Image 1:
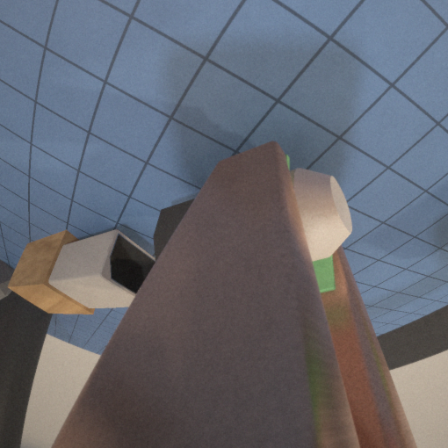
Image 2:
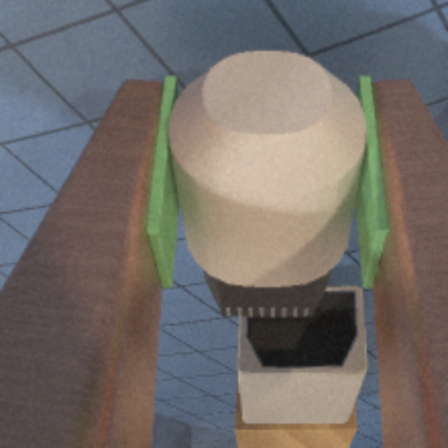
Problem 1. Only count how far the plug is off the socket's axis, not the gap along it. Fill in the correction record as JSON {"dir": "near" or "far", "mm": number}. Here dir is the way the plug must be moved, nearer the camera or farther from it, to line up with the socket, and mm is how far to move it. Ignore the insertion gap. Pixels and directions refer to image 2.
{"dir": "far", "mm": 1.4}
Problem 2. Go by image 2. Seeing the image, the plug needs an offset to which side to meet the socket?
The right
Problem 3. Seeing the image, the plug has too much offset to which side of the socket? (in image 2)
The left
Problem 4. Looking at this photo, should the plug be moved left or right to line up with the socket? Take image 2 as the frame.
It should be moved right.
